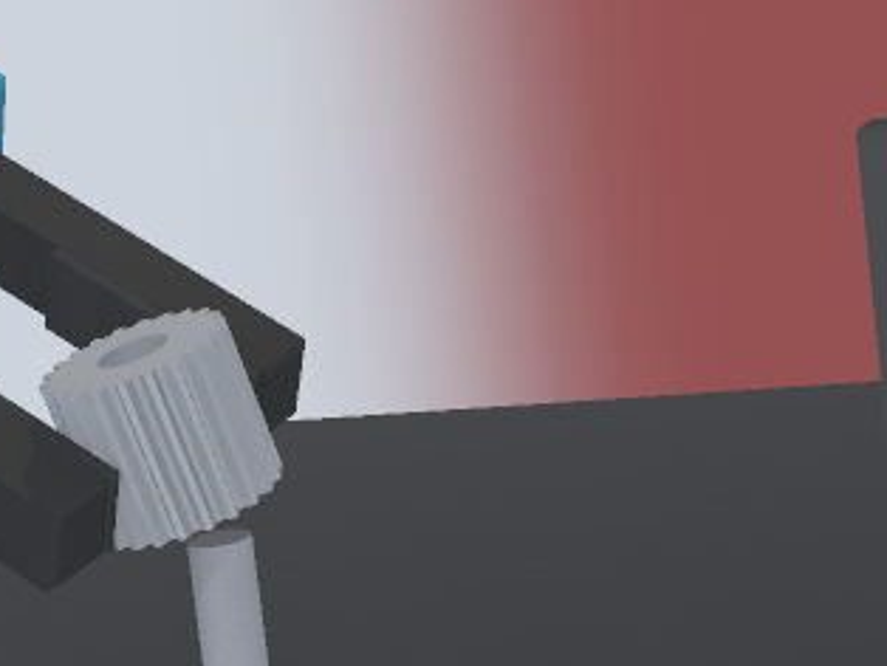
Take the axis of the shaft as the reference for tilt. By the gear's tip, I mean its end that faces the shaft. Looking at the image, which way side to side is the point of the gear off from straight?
Right
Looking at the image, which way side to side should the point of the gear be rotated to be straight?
Left
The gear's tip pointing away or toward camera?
away
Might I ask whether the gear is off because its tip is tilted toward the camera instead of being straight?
No
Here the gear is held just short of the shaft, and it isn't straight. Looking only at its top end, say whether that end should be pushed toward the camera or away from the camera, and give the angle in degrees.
Away from the camera, 7°
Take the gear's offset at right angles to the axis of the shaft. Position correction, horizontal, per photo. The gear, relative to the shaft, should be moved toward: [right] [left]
Right
